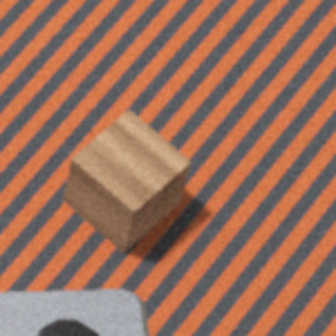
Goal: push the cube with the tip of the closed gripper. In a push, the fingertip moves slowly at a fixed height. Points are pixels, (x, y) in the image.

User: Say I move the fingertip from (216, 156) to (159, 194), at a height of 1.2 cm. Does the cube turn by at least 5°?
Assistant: Yes
